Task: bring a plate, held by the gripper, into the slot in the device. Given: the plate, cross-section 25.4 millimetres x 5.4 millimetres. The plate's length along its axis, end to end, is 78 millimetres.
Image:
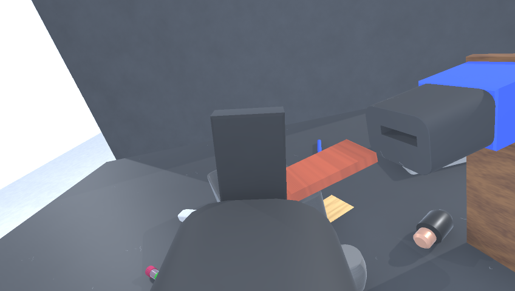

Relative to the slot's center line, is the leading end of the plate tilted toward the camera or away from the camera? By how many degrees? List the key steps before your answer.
Leading end at (361, 149)
30 mm back along its center line: (313, 172)
If it were straight, that would be at (312, 170)
The difference has a component of 0.5 px away from the camera
At about 0.62 px/mm, that's 0.5 / 0.62 = 0.8 mm
Its tail end leans asin(0.8 / 30) = 2° that way, so its leading end points toward the camera
Answer: Toward, 2 deg
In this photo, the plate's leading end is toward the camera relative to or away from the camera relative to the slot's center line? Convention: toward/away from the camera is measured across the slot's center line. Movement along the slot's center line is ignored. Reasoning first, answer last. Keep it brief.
Leading end at (361, 149), slot at (397, 135)
Gap along the axis ≈ 19.4 mm
Pushed straight in, it lands at (391, 136)
Its miss has a component of 6.4 px away from the camera
Scale that way ≈ 1.15 px/mm
Offset = 6.4 / 1.15 = 5.6 mm
Answer: Away
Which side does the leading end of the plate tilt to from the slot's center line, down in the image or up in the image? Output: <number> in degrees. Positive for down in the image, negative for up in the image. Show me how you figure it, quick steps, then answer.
Leading end at (361, 149)
30 mm back along its center line: (313, 172)
If it were straight, that would be at (312, 170)
The difference has a component of 2.5 px down in the image
At about 1.93 px/mm, that's 2.5 / 1.93 = 1.3 mm
Its tail end leans asin(1.3 / 30) = 2° that way, so its leading end points up in the image
Answer: -2
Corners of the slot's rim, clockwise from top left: (380, 125), (416, 136), (417, 147), (381, 134)
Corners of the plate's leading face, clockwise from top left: (346, 139), (376, 152), (378, 161), (348, 147)
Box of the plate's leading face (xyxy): [346, 139, 378, 161]
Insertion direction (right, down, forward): [0.92, -0.36, 0.18]
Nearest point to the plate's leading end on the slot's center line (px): (366, 148)
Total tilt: 3 deg
